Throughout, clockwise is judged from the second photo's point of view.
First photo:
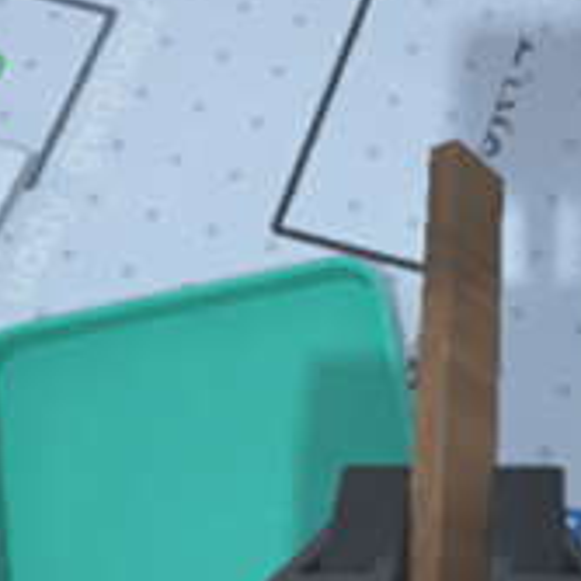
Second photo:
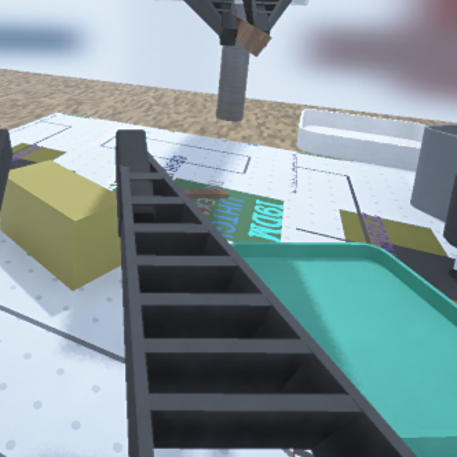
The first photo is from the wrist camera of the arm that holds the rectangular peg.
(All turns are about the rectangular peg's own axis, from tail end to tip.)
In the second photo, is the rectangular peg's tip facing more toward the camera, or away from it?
Toward
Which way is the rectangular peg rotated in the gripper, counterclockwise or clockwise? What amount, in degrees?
31° clockwise
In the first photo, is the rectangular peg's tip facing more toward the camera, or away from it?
Away
